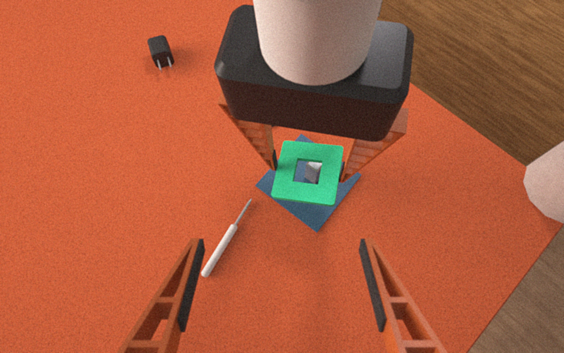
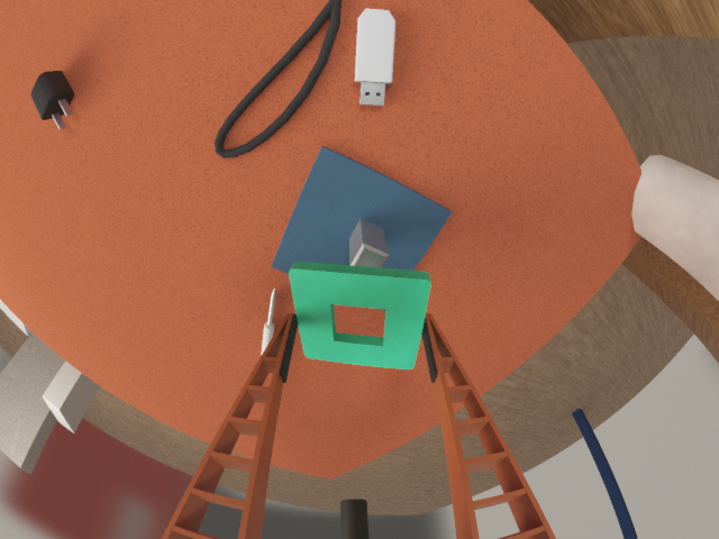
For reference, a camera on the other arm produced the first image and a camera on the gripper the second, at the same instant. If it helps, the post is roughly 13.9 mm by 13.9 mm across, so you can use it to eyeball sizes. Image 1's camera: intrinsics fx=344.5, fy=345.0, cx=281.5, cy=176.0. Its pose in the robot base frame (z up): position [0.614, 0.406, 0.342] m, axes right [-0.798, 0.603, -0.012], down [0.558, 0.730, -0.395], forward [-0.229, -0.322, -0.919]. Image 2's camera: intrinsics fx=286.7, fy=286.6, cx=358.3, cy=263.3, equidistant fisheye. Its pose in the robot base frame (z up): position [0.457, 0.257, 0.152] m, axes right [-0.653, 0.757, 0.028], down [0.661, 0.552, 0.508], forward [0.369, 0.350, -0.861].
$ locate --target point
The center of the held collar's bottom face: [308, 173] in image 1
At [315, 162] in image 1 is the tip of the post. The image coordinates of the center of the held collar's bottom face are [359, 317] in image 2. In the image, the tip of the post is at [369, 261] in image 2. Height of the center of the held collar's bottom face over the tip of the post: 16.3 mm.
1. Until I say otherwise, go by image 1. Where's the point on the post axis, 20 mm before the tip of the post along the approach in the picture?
[317, 153]
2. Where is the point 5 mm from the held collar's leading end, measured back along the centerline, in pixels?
[307, 171]
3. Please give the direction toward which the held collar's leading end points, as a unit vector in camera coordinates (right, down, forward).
[0.19, 0.38, 0.90]
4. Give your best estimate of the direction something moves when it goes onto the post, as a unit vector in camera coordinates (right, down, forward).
[0.01, 0.39, 0.92]
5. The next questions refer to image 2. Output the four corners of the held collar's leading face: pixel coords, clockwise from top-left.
[292, 260], [431, 271], [413, 361], [307, 349]
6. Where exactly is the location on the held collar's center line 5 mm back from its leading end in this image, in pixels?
[358, 325]
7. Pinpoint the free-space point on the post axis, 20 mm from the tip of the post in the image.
[372, 286]
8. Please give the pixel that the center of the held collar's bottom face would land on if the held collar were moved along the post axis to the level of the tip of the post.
[358, 296]
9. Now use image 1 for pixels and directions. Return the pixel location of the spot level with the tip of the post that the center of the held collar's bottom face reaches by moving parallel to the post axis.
[307, 180]
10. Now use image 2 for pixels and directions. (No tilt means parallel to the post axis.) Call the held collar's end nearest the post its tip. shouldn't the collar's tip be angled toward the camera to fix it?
no
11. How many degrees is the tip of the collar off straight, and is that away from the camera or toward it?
2°, toward the camera
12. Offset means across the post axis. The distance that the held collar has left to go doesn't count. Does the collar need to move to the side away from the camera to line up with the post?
No
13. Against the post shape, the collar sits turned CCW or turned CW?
CCW
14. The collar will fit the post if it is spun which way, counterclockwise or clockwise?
clockwise
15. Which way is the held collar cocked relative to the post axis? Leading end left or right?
right
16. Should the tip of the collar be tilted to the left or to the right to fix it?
The tip should be tilted to the left.
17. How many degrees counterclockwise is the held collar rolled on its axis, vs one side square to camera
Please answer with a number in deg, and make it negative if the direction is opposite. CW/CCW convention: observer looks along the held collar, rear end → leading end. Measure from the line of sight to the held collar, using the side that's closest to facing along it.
9
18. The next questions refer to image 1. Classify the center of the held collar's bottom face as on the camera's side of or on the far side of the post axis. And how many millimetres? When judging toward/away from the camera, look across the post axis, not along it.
camera's side, 19.8 mm
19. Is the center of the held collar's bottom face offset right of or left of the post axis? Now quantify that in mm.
left, 5.5 mm
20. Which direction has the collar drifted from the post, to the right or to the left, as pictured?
It has drifted to the left.
